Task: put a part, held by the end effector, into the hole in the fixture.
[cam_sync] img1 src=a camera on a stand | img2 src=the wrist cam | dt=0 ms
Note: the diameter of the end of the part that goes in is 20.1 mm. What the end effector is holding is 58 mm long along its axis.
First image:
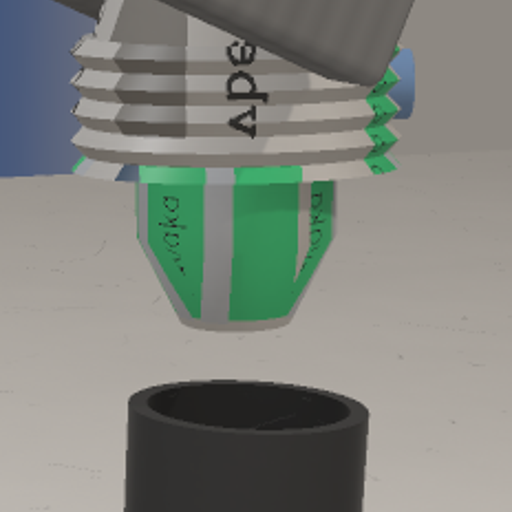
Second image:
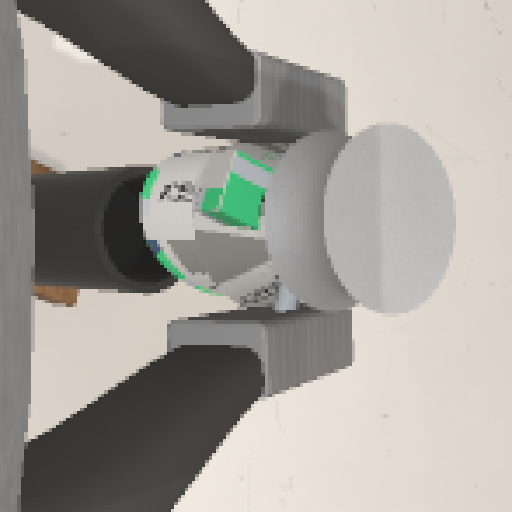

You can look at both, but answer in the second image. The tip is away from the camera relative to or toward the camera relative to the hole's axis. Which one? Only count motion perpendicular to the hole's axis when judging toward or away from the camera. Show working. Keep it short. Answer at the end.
The second image: tip at (168, 225), hole at (148, 229)
The first image: tip at (235, 320), hole at (248, 405)
Let g be the gap along the axis, d the offset away from the second image's camera, and s the offset downward in the second image
s ≈ -0.7 mm
In the second image it looks 3.8 mm out along the axis: 0.58 g + 0.81 d = 3.8
In the first image it looks 8.6 mm out along the axis: 0.98 g + 0.1 d - 0.19 s = 8.6
Solving: g = 8.8 mm, d = -1.6 mm
Answer: toward

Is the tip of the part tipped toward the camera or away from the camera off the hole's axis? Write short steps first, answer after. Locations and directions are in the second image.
If it were straight, the part would be seen about 37° from end-on
It's seen about 34° from end-on
Its rear end leans 37 - 34 = 3° toward the camera, so its tip points away from the camera
Answer: away
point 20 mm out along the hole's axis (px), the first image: (258, 211)
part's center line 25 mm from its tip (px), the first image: (236, 71)
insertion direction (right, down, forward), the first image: [-0.04, 0.96, 0.28]
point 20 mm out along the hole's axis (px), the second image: (212, 228)
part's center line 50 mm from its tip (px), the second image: (354, 220)
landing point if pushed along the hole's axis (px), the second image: (141, 225)
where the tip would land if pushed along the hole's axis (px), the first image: (231, 405)
